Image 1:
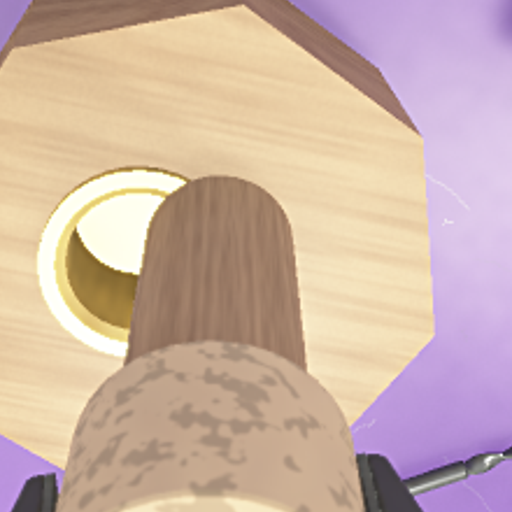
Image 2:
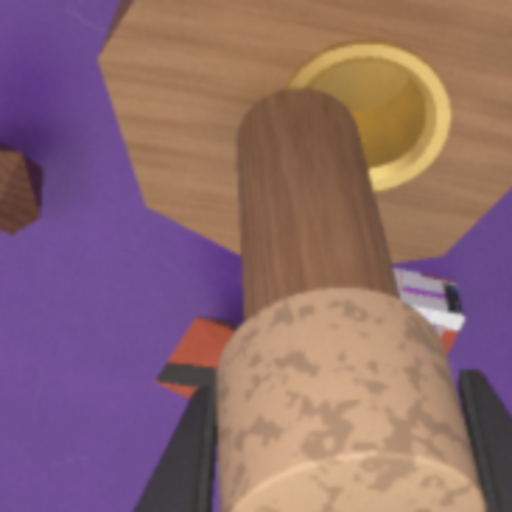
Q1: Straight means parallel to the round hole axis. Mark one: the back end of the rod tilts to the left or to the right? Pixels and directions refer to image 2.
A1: right
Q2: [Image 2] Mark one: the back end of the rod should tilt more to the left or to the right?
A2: left
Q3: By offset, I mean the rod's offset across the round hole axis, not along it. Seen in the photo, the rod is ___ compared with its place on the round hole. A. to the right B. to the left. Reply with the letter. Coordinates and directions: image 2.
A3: B
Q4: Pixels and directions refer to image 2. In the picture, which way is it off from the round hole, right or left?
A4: left
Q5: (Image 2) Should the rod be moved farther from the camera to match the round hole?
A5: No
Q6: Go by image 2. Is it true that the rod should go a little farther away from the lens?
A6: No
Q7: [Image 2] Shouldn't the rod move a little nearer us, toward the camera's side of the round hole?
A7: Yes
